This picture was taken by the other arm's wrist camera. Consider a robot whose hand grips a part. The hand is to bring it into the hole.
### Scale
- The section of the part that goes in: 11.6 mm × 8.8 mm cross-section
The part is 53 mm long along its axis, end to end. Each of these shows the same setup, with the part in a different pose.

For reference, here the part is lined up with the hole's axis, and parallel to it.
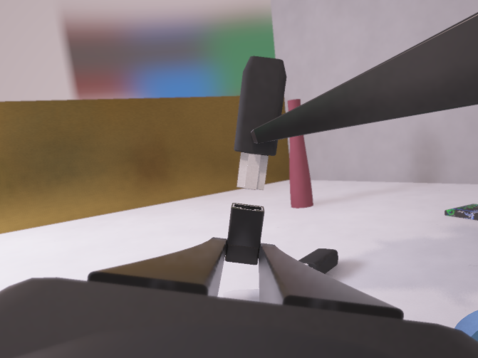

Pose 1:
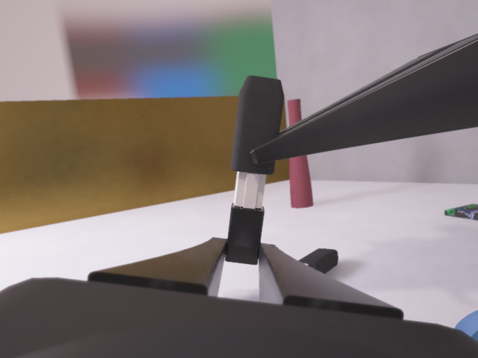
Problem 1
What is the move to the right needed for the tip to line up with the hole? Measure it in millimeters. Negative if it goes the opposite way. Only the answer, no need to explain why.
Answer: 0.2
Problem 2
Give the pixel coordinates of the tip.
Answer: (247, 206)

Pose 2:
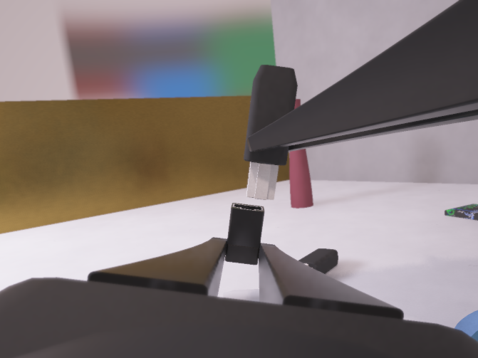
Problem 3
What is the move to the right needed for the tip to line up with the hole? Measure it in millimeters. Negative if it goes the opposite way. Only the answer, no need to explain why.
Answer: -4.6
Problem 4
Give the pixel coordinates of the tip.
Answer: (259, 197)

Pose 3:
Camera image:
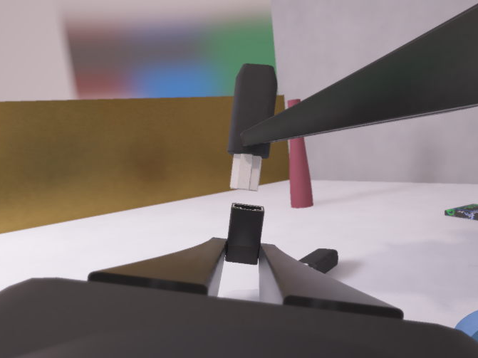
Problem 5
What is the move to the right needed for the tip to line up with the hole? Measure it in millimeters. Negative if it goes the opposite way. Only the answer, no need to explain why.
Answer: 2.6
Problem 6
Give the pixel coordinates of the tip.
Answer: (244, 189)

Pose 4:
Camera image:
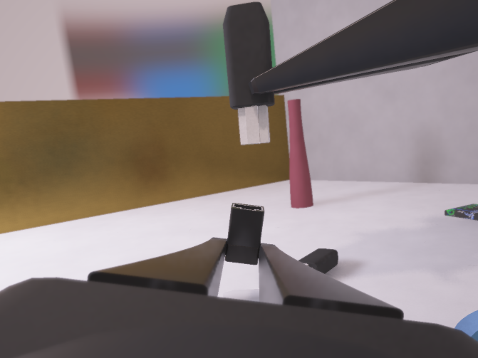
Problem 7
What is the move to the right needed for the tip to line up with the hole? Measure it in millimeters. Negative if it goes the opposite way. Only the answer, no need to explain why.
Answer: 0.1
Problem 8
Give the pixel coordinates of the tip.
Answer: (255, 143)

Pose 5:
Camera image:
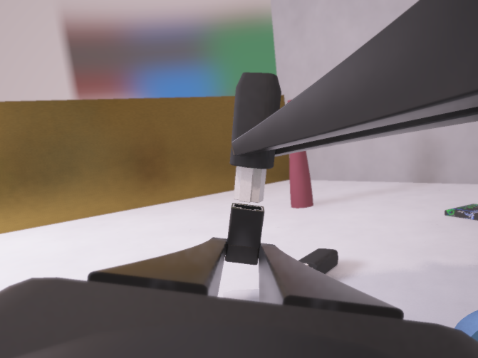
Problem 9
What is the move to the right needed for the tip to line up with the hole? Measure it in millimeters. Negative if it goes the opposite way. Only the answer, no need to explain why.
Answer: 0.1
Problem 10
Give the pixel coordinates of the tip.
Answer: (248, 200)

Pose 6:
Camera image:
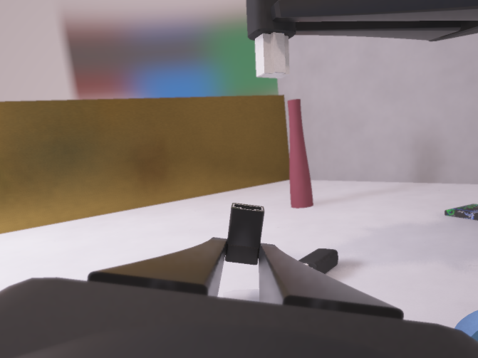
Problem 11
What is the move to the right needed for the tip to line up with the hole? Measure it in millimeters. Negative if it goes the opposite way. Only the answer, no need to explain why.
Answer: -3.5
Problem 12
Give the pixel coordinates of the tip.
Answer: (273, 76)

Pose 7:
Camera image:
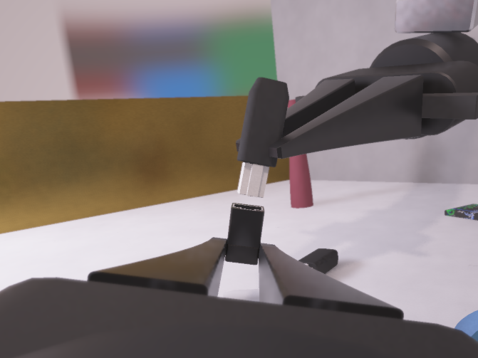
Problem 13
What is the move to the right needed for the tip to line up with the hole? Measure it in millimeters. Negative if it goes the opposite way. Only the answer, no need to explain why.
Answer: -0.4
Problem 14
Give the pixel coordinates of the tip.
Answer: (250, 195)
